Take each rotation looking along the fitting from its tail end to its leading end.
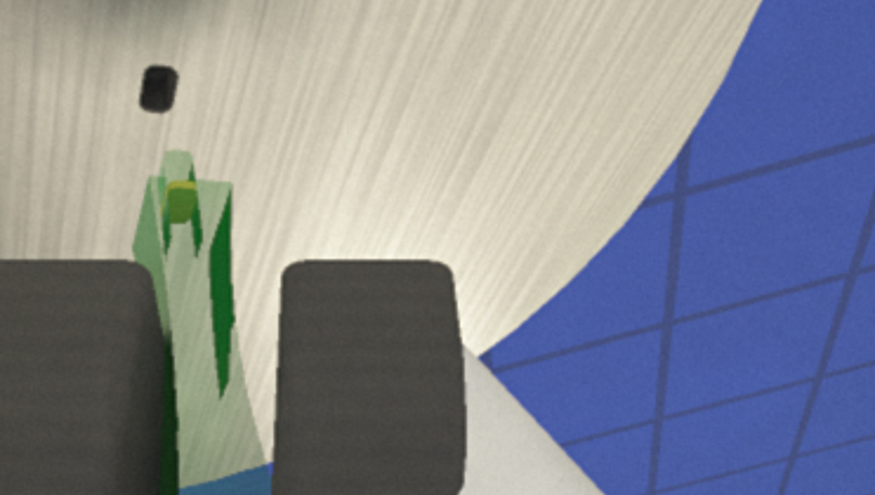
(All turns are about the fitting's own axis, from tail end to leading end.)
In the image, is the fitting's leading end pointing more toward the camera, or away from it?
Away
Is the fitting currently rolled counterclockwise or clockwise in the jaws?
Clockwise
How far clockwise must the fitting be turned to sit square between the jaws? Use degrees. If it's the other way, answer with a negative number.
-18
